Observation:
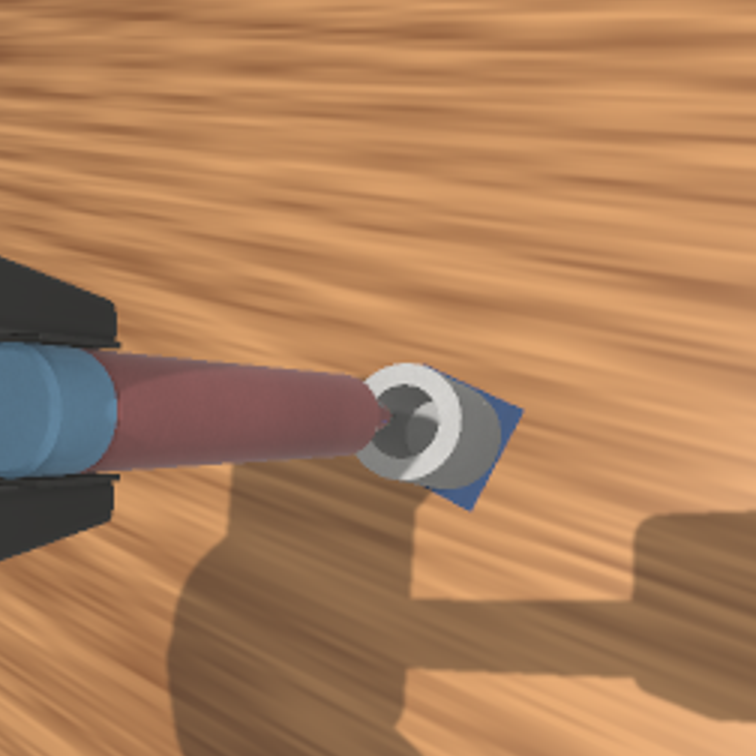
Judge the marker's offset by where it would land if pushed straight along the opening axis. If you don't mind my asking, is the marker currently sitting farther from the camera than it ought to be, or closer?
closer
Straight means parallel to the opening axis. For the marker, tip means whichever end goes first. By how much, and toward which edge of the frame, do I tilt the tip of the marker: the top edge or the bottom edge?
6° toward the bottom edge
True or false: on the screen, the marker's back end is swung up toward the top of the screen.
False
